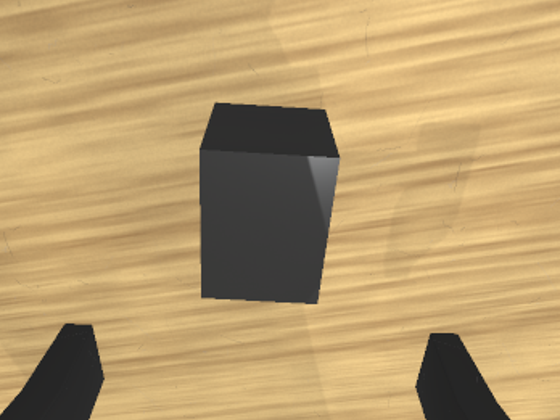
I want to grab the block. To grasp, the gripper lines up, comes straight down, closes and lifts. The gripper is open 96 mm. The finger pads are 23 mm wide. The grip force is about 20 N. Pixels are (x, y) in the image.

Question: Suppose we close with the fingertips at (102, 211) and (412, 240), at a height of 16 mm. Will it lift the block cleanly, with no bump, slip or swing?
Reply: Yes.
